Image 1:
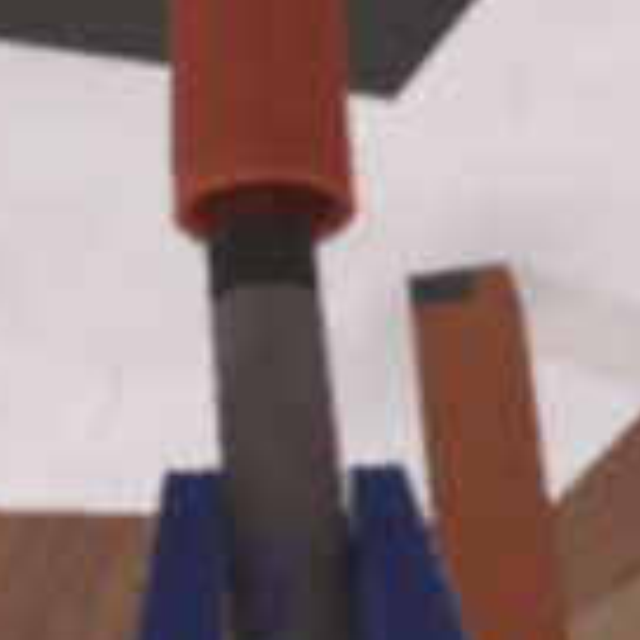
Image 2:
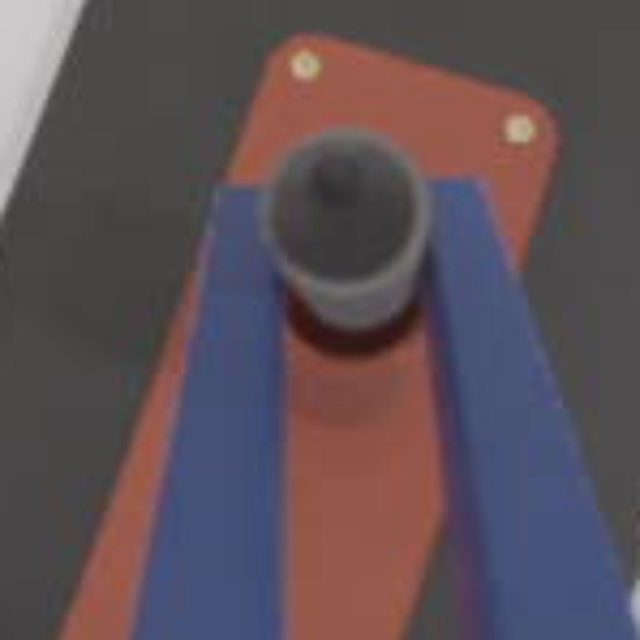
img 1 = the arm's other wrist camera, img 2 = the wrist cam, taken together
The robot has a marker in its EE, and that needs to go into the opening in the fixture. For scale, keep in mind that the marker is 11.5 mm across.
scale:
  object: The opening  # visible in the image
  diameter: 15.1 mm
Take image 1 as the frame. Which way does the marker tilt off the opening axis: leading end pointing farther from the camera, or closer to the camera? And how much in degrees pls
6° farther
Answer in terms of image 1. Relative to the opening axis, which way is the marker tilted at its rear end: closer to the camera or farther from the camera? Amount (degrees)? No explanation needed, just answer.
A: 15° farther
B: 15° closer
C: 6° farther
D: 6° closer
D
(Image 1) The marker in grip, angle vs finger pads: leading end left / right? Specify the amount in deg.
2° left
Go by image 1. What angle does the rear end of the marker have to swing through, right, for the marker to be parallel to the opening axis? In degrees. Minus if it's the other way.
-2
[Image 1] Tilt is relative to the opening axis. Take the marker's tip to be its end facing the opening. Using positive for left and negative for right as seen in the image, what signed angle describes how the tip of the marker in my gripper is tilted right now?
2°
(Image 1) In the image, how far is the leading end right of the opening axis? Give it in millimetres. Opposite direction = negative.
-0.6
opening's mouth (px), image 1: [264, 217]
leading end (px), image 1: [259, 236]
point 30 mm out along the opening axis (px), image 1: [278, 509]
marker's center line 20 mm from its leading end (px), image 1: [276, 417]
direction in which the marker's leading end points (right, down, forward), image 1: [-0.04, -0.77, 0.64]
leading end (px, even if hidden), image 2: [356, 274]
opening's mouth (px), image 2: [351, 285]
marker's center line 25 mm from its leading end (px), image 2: [353, 256]
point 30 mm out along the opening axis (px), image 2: [357, 230]
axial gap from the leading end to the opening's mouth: 1.8 mm
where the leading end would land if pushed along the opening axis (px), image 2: [356, 277]
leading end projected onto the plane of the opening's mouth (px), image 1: [259, 221]
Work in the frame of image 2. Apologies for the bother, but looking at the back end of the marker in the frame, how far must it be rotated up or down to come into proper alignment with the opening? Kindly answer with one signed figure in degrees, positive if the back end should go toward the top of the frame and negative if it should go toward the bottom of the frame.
+6°
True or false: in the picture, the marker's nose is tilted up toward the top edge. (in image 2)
True
